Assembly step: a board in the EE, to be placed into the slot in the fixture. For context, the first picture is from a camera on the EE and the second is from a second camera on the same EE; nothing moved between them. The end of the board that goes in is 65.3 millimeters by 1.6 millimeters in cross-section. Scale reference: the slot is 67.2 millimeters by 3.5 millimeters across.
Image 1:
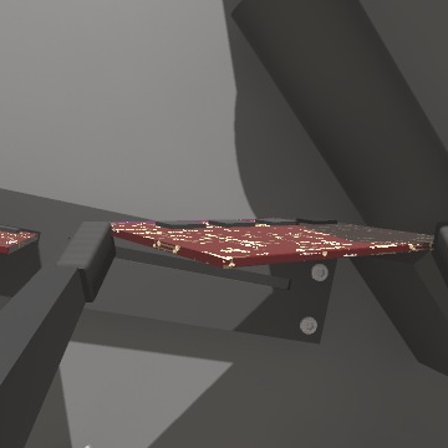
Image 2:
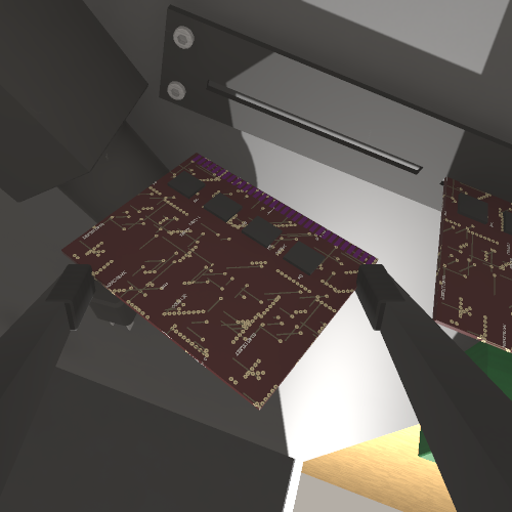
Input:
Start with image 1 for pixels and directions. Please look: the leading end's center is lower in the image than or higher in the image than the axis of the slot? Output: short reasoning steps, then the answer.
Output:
Leading end at (212, 222), slot at (186, 265)
Gap along the axis ≈ 19.3 mm
Pushed straight in, it lands at (199, 221)
Its miss has a component of 44.2 px up in the image
Scale that way ≈ 3.37 px/mm
Offset = 44.2 / 3.37 = 13.1 mm
Answer: higher
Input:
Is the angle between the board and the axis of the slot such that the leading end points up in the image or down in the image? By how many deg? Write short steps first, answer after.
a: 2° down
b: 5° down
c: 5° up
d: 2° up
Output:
Leading end at (212, 222)
50 mm back along its center line: (354, 248)
If it were straight, that would be at (269, 229)
The difference has a component of 21.6 px down in the image
At about 5.42 px/mm, that's 21.6 / 5.42 = 4.0 mm
Its back end leans asin(4.0 / 50) = 5° that way, so its leading end points up in the image
Answer: c
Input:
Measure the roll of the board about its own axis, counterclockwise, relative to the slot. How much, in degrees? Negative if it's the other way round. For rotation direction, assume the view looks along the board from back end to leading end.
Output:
12
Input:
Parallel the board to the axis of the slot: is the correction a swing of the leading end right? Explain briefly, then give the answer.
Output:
Leading end at (212, 222)
50 mm back along its center line: (354, 248)
If it were straight, that would be at (269, 229)
The difference has a component of 92.1 px right
At about 5.04 px/mm, that's 92.1 / 5.04 = 18.3 mm
Its back end leans asin(18.3 / 50) = 21° that way, so its leading end points left
Answer: yes
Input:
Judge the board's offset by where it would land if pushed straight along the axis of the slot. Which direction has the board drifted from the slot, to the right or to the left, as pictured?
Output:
It has drifted to the right.
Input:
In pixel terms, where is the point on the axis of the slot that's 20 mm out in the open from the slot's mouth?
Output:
(198, 273)
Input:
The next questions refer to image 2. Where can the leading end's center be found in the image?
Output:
(279, 202)
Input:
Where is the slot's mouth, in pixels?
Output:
(314, 128)
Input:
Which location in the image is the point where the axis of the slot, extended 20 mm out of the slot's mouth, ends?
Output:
(298, 175)
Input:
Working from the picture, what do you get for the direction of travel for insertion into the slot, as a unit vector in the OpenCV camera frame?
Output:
[0.31, -0.81, 0.51]
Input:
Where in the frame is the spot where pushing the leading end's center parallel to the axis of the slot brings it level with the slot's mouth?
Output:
(294, 159)
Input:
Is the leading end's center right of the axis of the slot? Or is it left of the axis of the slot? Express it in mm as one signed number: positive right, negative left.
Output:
-2.6
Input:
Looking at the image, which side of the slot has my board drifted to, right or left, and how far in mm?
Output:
Left, 2.6 mm
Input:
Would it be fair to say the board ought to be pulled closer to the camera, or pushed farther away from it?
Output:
pulled
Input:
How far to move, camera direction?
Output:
13.5 mm toward the camera.
